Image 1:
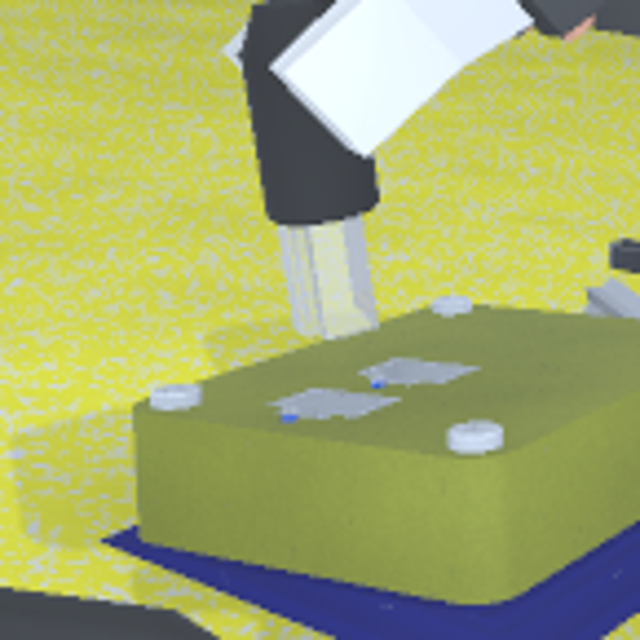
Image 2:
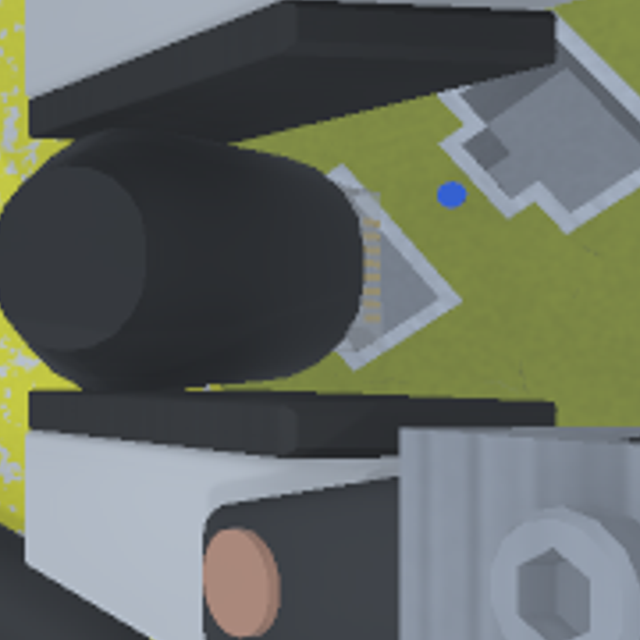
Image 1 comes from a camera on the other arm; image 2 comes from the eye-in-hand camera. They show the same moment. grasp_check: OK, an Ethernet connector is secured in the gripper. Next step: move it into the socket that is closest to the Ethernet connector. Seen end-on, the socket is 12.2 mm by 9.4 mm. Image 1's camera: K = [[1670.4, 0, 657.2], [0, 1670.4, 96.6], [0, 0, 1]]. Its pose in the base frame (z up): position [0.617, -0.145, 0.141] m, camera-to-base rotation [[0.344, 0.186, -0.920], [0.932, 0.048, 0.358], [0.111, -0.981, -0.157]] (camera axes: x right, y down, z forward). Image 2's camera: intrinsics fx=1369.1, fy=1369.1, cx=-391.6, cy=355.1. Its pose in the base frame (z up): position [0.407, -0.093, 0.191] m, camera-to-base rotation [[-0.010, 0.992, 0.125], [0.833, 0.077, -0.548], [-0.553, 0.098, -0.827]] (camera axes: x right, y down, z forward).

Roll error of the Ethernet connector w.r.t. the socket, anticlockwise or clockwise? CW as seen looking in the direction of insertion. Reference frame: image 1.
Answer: clockwise
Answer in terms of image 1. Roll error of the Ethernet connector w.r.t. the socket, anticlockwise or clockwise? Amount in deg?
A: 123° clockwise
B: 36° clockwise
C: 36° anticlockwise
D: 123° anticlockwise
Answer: B
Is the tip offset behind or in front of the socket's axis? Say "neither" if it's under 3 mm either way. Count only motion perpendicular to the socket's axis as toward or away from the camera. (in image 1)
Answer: neither
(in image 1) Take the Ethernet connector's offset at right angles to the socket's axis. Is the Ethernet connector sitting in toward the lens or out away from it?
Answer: in
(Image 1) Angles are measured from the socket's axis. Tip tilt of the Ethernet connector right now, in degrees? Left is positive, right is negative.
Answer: -6°
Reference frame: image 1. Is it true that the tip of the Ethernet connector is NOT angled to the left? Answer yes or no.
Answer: yes
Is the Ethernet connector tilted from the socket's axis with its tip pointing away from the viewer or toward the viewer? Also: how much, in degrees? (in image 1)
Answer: away, 5°
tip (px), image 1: (341, 325)
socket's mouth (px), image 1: (334, 402)
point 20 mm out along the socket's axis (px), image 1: (327, 247)
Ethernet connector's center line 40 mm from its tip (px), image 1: (293, 14)
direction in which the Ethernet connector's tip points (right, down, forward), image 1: [0.11, 0.98, 0.18]
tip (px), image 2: (334, 273)
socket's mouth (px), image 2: (348, 266)
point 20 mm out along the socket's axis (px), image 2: (287, 244)
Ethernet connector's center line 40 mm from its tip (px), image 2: (80, 259)
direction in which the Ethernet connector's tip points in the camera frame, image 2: [0.72, -0.02, 0.69]
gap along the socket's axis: 10.2 mm
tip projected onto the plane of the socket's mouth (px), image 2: (362, 282)
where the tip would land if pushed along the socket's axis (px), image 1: (345, 403)
